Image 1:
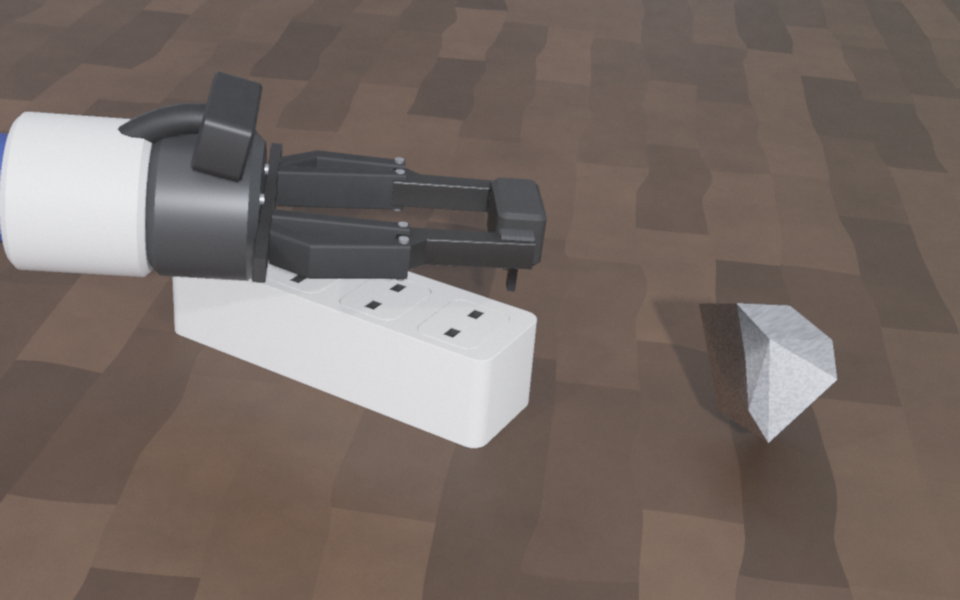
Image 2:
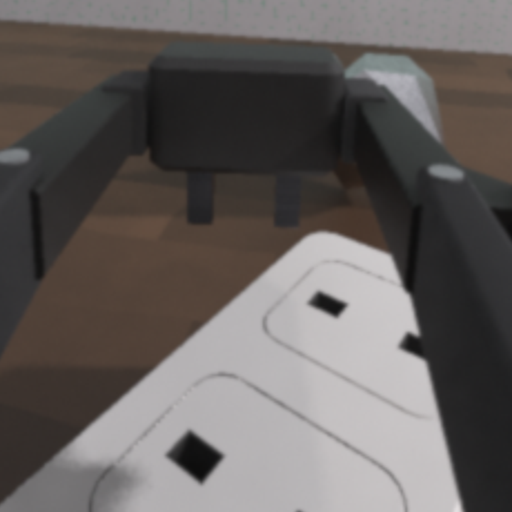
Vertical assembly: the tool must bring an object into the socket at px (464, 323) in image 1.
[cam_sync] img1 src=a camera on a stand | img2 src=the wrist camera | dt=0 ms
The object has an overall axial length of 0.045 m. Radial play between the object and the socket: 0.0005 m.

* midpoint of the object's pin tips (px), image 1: (508, 277)
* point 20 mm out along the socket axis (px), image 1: (466, 286)
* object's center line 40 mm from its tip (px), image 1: (518, 205)
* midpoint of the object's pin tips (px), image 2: (243, 223)
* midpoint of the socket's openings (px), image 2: (371, 324)
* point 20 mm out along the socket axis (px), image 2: (379, 244)
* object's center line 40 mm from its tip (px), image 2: (247, 71)
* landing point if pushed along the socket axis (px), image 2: (242, 256)
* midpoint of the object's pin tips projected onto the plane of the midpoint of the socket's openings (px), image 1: (506, 295)
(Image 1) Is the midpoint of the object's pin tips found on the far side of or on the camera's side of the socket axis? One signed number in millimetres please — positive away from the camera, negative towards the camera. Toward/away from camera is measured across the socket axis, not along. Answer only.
32.1
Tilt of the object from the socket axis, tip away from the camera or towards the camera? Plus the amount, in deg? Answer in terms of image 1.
0°
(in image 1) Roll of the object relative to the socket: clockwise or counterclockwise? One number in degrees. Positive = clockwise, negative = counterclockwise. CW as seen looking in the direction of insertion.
-34
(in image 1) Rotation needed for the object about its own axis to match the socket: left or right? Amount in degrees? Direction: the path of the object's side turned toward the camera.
left, 34°
